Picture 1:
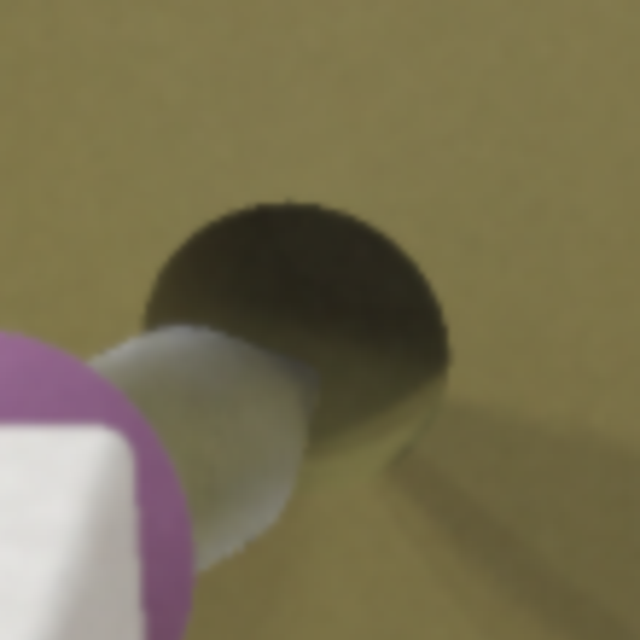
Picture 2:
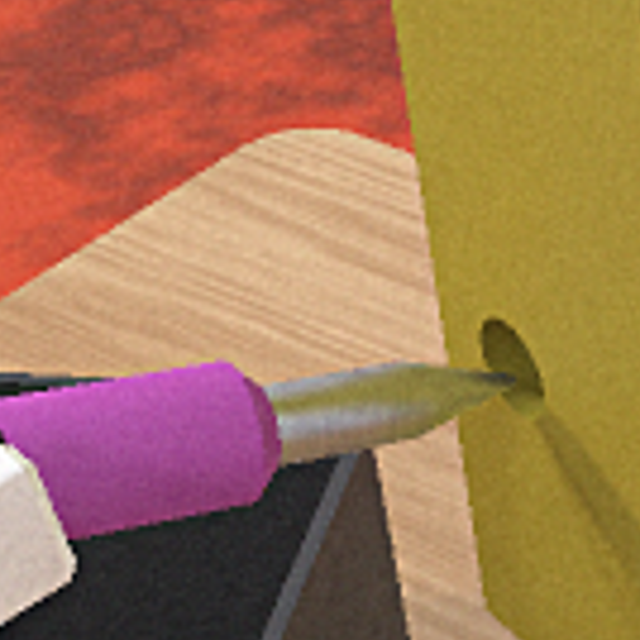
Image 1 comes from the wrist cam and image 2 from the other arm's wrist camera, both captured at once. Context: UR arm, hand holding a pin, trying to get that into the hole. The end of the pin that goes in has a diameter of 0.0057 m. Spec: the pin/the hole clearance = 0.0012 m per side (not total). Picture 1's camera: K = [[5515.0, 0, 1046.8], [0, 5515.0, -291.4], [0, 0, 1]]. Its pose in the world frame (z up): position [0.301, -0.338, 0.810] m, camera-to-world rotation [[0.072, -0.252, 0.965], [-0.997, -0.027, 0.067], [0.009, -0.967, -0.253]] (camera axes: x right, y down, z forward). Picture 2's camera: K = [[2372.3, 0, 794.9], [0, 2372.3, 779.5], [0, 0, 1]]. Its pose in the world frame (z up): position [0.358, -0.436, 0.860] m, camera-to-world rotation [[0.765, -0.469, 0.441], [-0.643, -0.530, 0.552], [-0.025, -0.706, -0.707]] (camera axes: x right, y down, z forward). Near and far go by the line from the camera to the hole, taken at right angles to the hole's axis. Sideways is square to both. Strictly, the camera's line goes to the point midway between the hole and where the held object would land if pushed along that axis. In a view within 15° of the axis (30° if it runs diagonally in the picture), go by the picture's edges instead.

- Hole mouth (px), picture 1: [295, 349]
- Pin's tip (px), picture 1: [305, 380]
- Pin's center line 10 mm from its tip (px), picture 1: [167, 454]
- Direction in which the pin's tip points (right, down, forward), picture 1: [0.20, -0.06, 0.98]
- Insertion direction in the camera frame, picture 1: [0.07, -0.25, 0.97]
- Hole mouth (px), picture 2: [512, 368]
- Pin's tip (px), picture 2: [512, 380]
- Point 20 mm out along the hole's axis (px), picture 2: [279, 480]
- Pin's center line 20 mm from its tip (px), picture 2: [257, 428]
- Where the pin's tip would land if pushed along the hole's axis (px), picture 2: [515, 378]
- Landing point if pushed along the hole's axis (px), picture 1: [306, 377]

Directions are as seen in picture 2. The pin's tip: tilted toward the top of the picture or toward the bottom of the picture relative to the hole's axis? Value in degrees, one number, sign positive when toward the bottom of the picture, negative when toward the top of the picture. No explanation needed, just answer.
13.4

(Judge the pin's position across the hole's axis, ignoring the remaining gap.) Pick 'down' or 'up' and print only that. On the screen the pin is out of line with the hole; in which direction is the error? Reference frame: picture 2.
down

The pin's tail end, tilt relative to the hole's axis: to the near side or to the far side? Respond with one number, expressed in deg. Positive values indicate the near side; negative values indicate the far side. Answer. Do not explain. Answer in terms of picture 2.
0.9

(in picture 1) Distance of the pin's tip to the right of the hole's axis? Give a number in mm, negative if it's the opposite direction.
0.6

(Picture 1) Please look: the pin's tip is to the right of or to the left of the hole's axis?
Right

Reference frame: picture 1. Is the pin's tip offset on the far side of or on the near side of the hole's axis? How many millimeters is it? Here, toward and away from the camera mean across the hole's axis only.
Far side, 0.5 mm
